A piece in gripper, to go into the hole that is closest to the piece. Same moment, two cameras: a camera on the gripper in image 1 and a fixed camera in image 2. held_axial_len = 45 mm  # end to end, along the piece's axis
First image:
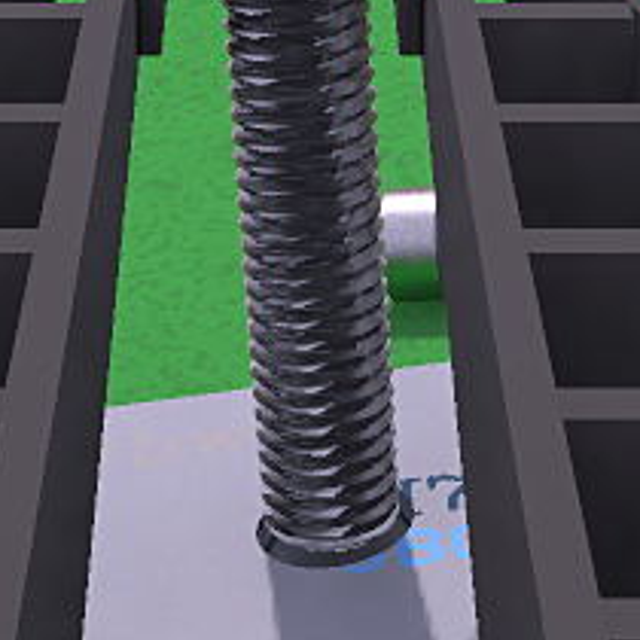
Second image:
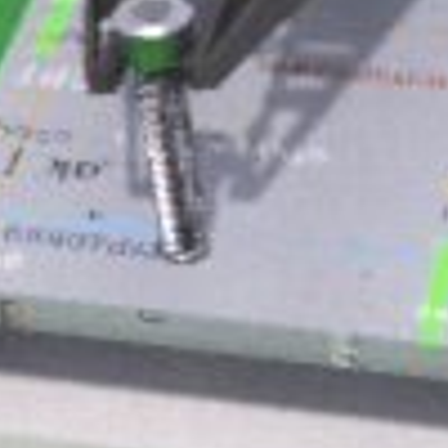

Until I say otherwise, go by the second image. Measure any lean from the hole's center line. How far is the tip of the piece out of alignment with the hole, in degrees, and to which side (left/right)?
5 degrees, right
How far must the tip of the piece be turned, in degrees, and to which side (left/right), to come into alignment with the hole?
5 degrees, left
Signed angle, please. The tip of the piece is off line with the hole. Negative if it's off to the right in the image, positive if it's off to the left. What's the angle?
-5°
